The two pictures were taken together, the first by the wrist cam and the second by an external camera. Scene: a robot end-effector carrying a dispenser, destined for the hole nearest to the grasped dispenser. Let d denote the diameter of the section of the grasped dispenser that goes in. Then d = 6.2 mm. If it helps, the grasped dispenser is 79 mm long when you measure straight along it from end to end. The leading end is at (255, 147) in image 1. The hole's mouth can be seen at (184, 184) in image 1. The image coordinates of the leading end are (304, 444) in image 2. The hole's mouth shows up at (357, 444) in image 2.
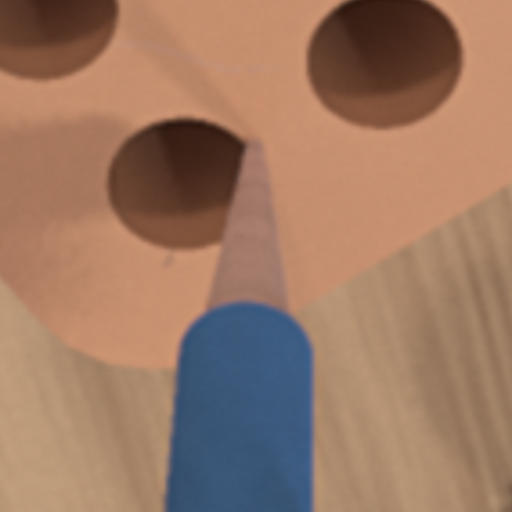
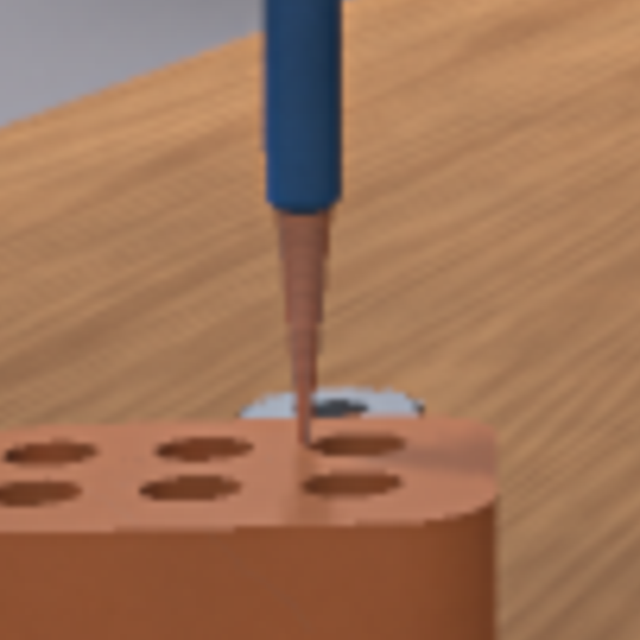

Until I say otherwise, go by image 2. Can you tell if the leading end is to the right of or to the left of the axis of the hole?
left

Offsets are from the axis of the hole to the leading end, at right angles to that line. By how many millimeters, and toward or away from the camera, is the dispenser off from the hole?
0.6 mm away from the camera.

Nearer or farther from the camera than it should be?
farther

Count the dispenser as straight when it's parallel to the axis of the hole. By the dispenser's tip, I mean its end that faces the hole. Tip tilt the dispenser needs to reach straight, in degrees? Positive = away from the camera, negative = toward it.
-2°

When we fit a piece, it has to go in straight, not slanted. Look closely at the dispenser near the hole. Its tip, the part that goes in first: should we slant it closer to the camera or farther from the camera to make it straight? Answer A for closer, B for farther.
A

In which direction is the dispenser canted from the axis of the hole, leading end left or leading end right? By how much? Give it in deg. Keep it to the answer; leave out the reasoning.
left, 2 deg

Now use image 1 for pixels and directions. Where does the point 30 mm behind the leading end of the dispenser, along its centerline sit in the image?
(244, 396)

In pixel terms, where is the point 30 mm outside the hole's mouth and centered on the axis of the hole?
(184, 444)

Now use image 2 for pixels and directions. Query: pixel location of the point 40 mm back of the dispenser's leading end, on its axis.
(303, 60)

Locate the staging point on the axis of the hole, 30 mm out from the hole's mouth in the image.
(351, 159)

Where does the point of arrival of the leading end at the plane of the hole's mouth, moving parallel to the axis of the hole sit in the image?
(304, 445)

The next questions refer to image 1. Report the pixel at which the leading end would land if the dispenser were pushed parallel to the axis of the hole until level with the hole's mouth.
(255, 145)
